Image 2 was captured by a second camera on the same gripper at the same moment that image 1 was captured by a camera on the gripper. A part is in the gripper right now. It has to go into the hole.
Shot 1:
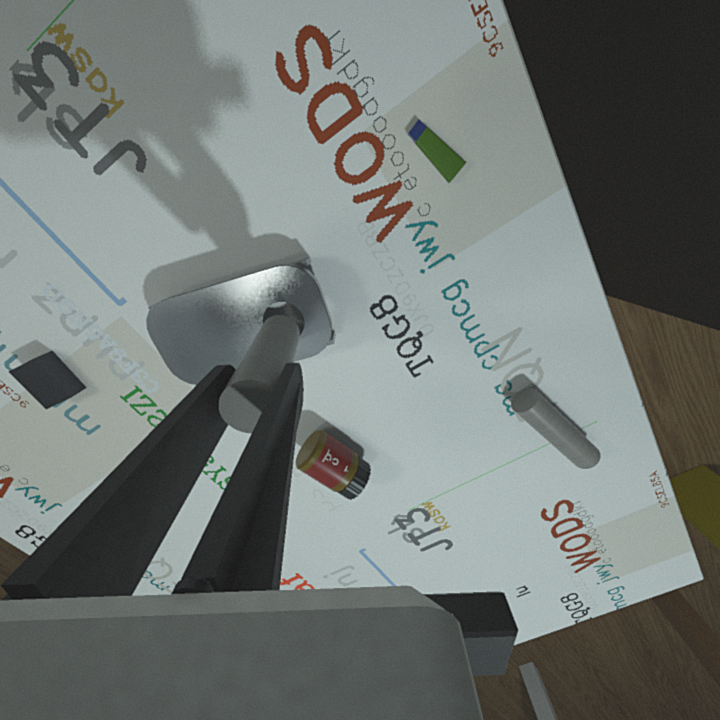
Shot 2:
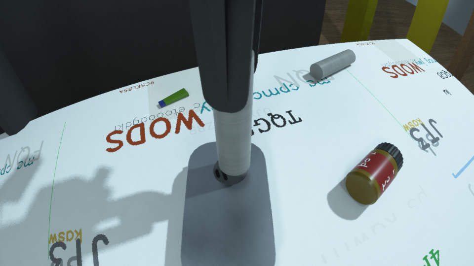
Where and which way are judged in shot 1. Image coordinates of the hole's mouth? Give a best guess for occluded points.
(283, 322)
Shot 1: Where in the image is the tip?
(280, 332)
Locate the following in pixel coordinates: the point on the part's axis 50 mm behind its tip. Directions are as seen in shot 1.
(266, 370)
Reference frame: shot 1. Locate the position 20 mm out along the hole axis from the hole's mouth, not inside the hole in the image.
(275, 333)
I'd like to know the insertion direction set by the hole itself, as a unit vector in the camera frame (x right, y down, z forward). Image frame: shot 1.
[-0.02, -0.39, 0.92]
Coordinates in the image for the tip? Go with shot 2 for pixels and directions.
(234, 163)
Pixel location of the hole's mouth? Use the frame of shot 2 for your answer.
(230, 169)
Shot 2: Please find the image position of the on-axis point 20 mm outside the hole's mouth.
(228, 153)
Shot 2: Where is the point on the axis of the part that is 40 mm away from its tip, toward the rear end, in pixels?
(232, 118)
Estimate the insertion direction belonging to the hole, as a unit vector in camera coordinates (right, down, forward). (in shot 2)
[0.03, 0.65, 0.76]
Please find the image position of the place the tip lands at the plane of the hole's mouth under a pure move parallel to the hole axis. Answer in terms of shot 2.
(234, 170)
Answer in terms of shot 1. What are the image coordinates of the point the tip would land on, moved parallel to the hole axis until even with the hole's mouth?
(284, 327)
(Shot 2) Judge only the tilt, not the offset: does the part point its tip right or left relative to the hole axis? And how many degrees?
Left, 1°
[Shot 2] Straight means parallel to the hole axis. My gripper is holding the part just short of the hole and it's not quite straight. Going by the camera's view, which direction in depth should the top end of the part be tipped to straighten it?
Toward the camera
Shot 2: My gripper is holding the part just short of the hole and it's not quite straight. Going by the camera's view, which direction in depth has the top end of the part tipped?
Away from the camera
